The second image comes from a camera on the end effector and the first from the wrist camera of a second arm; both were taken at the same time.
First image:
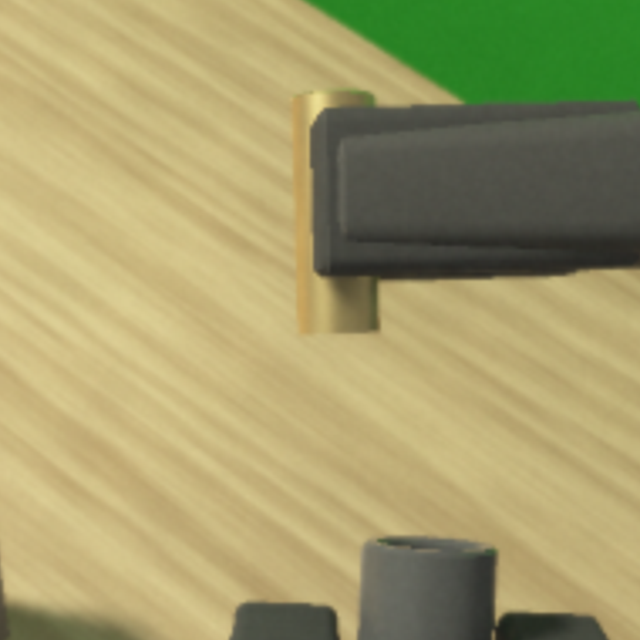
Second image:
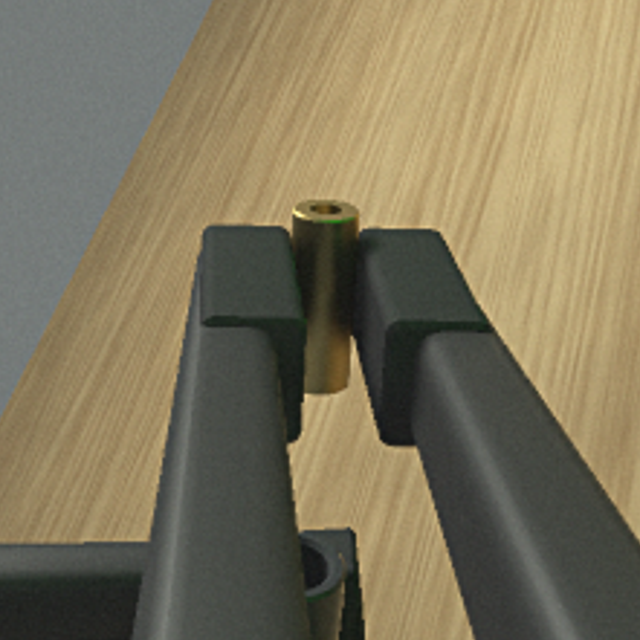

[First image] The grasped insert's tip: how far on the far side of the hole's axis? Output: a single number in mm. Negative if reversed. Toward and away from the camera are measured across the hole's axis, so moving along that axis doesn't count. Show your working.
The first image: tip at [338, 333], hole at [429, 543]
The second image: tip at [317, 379], hole at [292, 561]
Let g be the gap along the axis, d the offset away from the first image's camera, and s the offset to the right in the first image
s ≈ -8.2 mm
In the first image it looks 16.7 mm out along the axis: 0.99 g + 0.11 d = 16.7
In the second image it looks 0.7 mm across the axis (right is positive): 1.0 d - 0.01 s = 0.7
Solving: g = 16.8 mm, d = 0.6 mm
So: 0.6
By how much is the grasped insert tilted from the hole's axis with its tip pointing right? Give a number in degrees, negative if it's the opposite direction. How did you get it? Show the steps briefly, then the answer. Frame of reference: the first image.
Tip at [338, 333]
10 mm back along its center line: [335, 208]
If it were straight, that would be at [343, 209]
The difference has a component of 7.9 px left
At about 12.37 px/mm, that's 7.9 / 12.37 = 0.6 mm
Its rear end leans asin(0.6 / 10) = 3° that way, so its tip points right
So: 3
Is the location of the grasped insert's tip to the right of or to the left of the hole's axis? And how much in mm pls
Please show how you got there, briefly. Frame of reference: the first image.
Tip at [338, 333], hole at [429, 543]
Gap along the axis ≈ 16.8 mm
Pushed straight in, it lands at [330, 537]
Its miss has a component of 99.5 px left
Scale that way ≈ 12.19 px/mm
Offset = 99.5 / 12.19 = 8.2 mm
So: 8.2 mm left
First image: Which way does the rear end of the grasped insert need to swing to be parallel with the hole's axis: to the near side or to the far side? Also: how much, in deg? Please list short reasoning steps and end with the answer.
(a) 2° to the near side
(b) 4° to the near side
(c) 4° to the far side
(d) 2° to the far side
If it were straight, the grasped insert would be seen about 92° from end-on
It's seen about 90° from end-on
Its rear end leans 92 - 90 = 2° to the near side, so its tip points to the far side
So: d
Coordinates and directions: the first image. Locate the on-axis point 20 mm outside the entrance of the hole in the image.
[441, 296]
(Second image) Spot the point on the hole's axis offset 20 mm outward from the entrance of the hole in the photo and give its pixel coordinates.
[309, 393]
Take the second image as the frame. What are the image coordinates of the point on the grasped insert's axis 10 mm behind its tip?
[321, 291]
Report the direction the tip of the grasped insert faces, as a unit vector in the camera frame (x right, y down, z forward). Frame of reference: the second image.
[-0.03, 0.96, 0.29]
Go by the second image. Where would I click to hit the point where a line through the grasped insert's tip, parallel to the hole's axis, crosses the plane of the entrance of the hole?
[303, 513]
